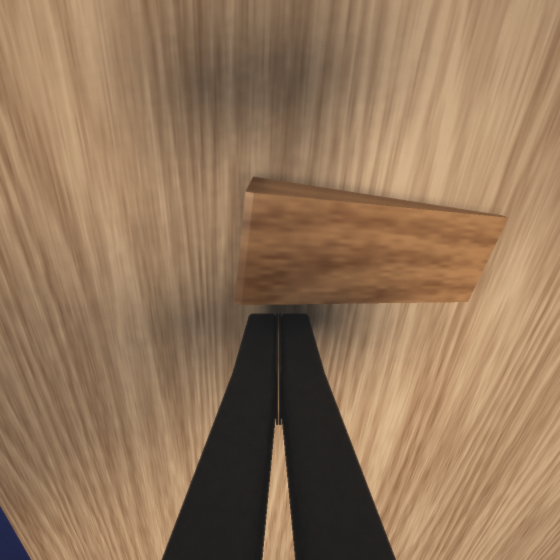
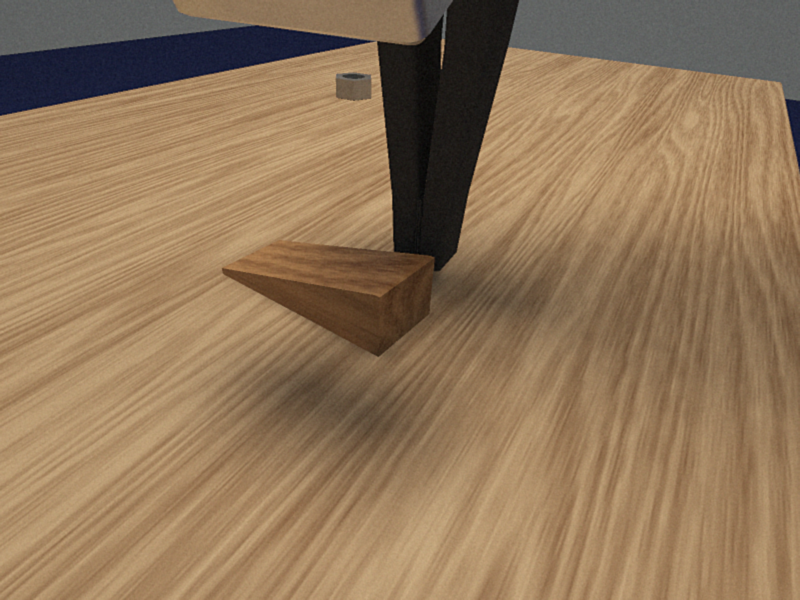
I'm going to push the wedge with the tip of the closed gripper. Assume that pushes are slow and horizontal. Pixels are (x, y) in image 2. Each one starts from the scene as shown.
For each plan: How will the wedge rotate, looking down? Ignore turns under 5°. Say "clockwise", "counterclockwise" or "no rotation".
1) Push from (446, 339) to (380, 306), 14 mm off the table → no rotation
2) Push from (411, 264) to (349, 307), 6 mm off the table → clockwise
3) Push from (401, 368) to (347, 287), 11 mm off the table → no rotation
